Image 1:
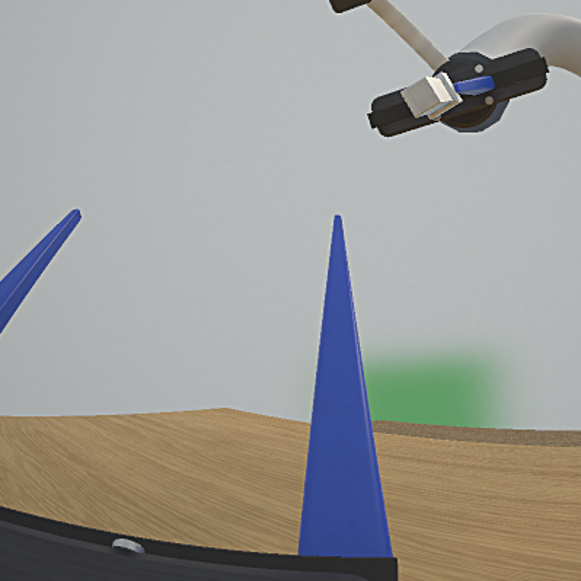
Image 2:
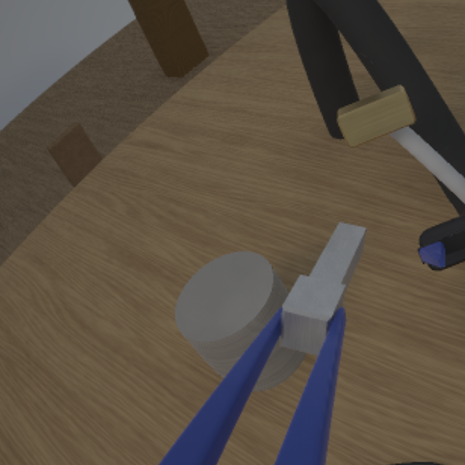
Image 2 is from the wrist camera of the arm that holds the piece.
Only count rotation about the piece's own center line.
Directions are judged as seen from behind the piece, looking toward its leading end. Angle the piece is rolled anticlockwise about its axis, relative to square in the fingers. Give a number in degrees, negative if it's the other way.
-14
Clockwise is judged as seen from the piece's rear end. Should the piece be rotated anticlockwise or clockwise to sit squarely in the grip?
anticlockwise
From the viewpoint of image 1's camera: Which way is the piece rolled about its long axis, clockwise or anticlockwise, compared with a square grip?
anticlockwise
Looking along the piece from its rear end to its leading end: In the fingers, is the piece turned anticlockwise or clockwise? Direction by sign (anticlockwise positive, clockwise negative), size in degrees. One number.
-14
